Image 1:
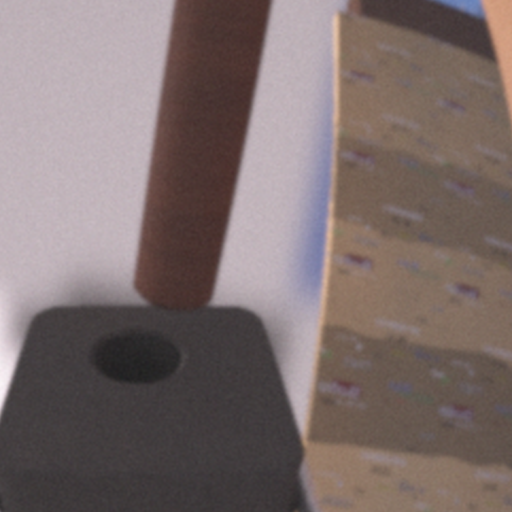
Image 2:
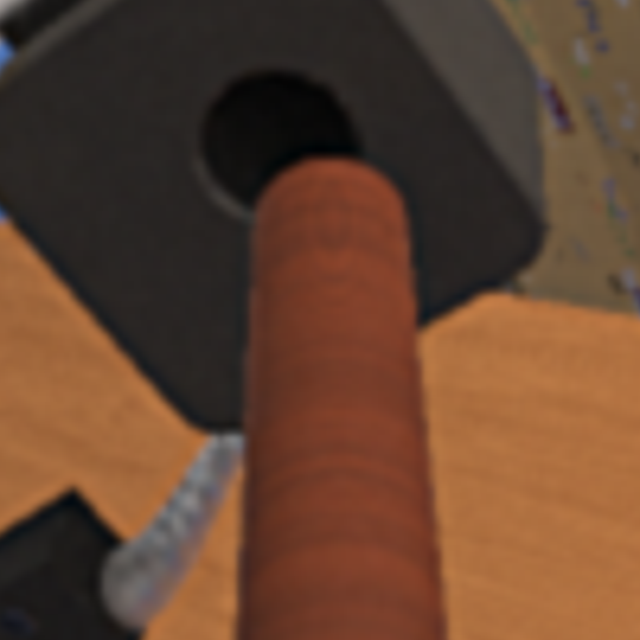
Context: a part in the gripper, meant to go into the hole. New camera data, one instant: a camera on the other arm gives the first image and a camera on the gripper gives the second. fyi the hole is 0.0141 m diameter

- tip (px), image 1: (172, 295)
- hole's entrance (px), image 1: (137, 353)
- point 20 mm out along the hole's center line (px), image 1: (136, 236)
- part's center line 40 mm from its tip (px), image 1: (218, 31)
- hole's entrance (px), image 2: (277, 148)
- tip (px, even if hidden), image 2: (330, 219)
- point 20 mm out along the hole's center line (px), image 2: (244, 245)
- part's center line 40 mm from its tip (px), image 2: (338, 533)
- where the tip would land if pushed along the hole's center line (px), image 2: (339, 177)
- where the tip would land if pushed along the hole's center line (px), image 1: (170, 343)
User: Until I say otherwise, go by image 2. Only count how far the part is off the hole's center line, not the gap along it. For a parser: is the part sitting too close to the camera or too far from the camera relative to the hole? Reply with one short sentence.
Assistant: It is too far from the camera.
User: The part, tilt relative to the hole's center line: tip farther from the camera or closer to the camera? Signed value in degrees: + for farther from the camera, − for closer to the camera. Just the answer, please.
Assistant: -3
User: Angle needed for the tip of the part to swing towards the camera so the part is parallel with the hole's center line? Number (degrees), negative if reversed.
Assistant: -3
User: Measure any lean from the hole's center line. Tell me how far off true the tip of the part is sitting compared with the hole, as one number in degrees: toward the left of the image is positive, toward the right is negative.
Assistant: 7°
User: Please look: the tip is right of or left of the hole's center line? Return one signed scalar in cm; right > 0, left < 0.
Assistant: 0.60
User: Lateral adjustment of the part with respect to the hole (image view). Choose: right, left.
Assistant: Left
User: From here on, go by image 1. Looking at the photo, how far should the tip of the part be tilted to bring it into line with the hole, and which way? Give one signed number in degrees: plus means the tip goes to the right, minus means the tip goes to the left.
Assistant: 8°
